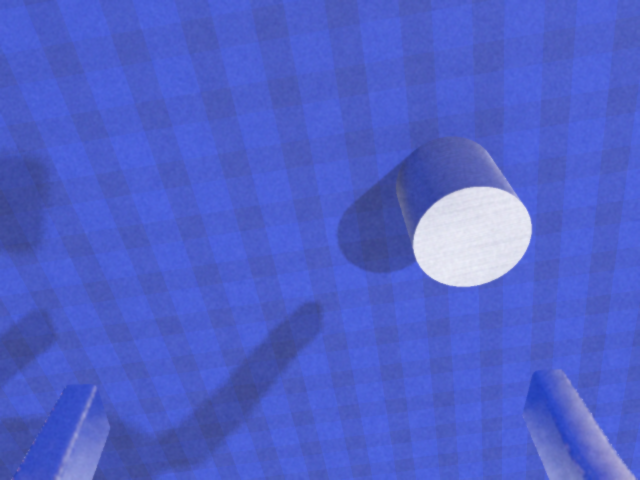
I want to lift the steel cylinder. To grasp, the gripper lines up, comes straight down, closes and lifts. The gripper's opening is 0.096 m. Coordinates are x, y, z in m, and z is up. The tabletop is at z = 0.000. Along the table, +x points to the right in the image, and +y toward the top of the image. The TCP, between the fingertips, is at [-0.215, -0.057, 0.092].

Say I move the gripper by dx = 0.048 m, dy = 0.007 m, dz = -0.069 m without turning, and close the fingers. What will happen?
It's held firmly, and lifts cleanly.

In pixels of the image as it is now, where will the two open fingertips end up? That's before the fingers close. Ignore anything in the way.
[312, 224] and [607, 216]

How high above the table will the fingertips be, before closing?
0.023 m

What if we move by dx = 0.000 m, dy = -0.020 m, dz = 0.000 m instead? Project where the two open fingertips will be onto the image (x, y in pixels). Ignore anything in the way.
[120, 464] and [511, 451]

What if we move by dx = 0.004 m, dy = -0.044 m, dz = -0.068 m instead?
[192, 346] and [453, 338]

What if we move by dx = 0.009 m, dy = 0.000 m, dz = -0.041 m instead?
[175, 296] and [509, 286]

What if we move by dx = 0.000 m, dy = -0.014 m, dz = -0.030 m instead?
[144, 360] and [483, 349]
